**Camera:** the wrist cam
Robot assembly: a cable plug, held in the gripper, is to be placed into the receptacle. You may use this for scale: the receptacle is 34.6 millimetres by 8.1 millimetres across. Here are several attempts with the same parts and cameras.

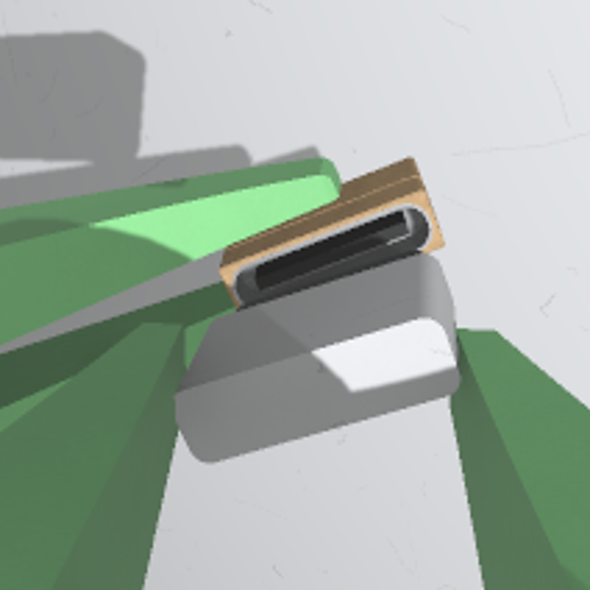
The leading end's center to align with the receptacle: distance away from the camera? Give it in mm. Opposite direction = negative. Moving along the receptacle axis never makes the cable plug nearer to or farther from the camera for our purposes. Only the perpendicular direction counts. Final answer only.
-3

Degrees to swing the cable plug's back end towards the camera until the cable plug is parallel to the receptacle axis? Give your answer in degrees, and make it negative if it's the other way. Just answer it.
-1

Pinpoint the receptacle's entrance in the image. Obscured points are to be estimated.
(331, 258)

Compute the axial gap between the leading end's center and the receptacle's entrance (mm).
12 mm

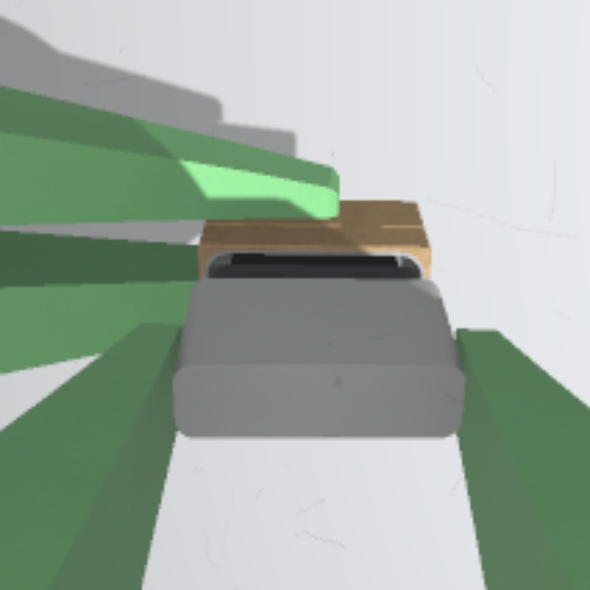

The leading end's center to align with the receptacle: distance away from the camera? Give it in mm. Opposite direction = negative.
0

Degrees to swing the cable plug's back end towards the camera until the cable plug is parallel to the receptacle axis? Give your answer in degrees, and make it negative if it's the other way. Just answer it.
3

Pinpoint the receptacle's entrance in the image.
(314, 277)

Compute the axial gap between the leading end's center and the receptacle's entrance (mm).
4 mm
